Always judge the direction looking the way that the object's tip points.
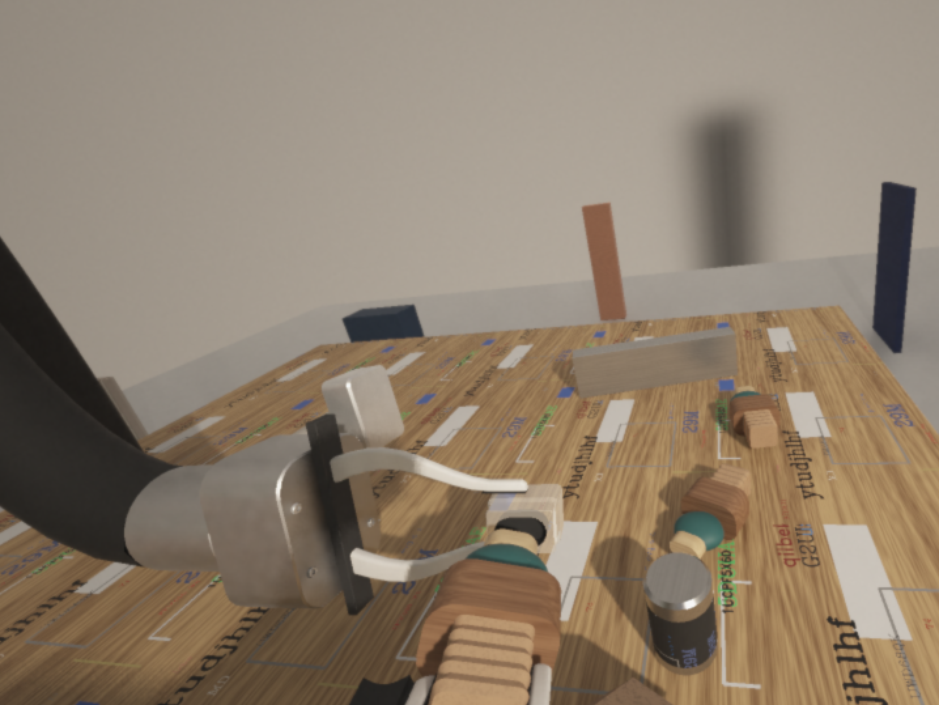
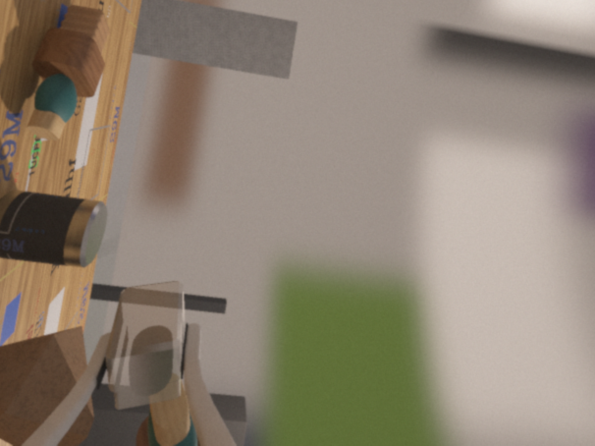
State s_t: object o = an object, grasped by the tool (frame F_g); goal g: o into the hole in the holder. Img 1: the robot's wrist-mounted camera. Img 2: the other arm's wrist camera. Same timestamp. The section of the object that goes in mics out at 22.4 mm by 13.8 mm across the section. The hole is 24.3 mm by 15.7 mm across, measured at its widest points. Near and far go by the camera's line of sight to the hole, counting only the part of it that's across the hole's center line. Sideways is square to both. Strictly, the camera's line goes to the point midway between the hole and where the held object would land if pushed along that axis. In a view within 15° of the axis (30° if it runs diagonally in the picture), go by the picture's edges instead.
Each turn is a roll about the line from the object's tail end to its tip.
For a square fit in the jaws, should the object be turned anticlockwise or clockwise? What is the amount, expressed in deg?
Anticlockwise, 16.0°
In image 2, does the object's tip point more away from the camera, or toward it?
Toward
